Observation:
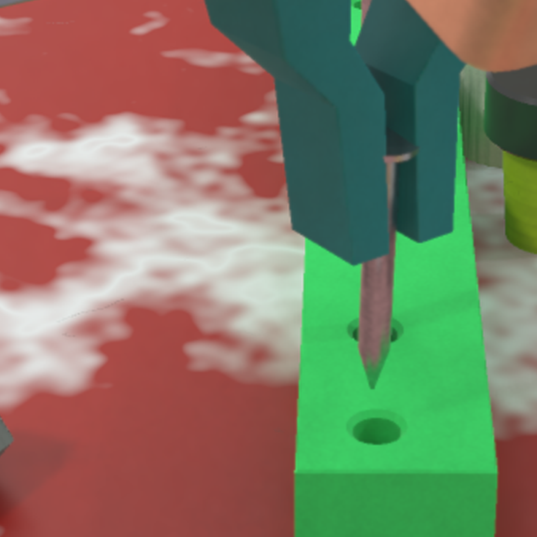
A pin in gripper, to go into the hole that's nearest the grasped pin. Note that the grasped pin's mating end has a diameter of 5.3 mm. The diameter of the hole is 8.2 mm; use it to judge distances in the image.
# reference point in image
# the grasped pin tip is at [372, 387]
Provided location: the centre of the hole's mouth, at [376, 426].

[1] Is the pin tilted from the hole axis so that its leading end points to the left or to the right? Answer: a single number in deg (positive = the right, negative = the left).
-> -1
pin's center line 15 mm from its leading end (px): [375, 310]
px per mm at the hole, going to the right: 6.0
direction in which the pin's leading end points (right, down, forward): [-0.06, 0.90, 0.44]
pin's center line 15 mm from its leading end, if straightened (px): [373, 309]
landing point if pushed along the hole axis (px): [371, 428]
